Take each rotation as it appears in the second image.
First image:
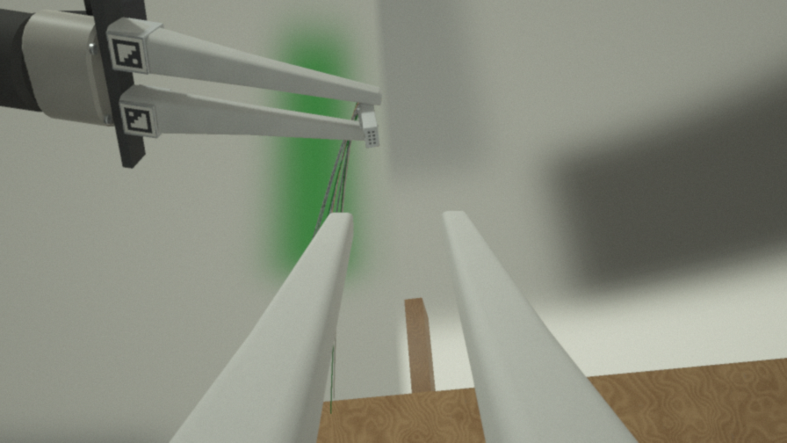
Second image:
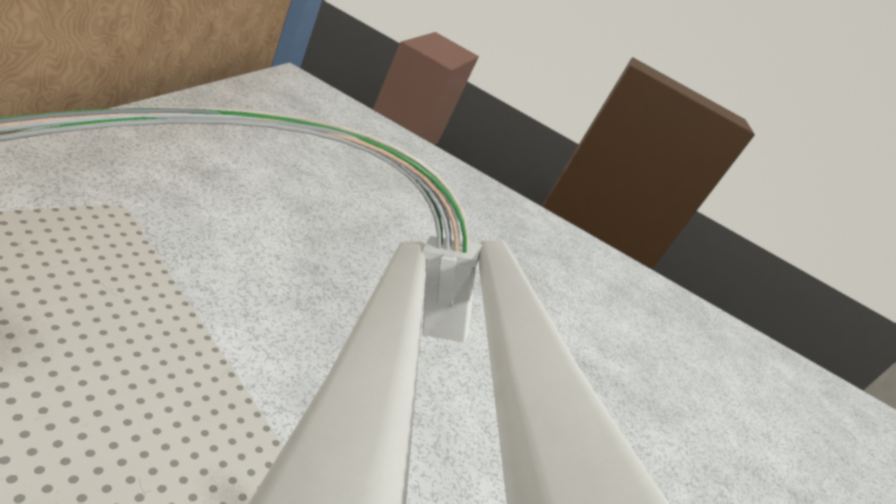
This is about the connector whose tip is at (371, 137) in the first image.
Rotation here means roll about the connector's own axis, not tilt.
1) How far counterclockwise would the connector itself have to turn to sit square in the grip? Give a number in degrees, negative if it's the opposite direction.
12
